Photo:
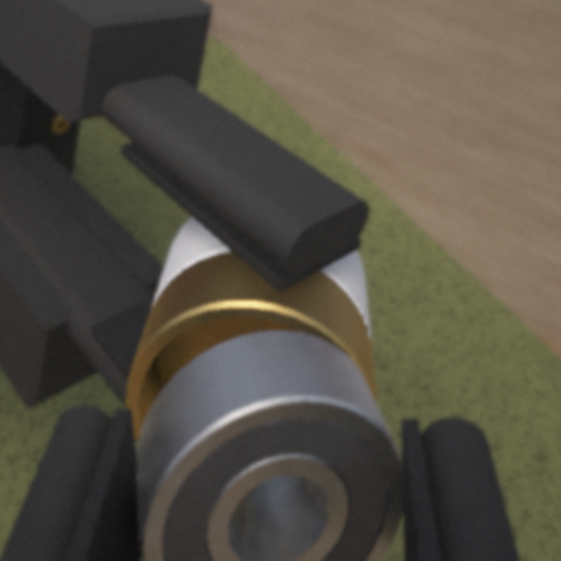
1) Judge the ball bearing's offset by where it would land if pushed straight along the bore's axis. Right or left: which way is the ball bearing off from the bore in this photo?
It's off to the right.
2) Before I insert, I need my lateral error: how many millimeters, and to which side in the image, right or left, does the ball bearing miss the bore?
1.2 mm, right
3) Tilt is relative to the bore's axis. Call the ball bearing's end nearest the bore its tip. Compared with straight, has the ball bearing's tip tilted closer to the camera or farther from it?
Farther from the camera.
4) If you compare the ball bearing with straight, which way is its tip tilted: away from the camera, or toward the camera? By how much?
Away from the camera, 2.8 degrees
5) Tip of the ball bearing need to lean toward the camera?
Yes
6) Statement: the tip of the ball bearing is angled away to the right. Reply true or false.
false
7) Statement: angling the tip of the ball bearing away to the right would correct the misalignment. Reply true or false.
true
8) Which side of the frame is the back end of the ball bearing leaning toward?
Right
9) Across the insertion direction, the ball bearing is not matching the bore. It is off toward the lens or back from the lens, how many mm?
Toward the lens, 4.7 mm.
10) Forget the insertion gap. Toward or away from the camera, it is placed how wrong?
Too much toward the camera
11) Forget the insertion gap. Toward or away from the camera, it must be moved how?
Away from the camera
